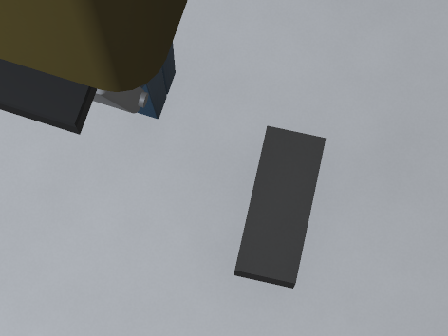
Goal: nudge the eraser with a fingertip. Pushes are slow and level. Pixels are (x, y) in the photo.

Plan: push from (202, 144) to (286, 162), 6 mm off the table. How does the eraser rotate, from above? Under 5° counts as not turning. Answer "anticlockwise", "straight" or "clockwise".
clockwise
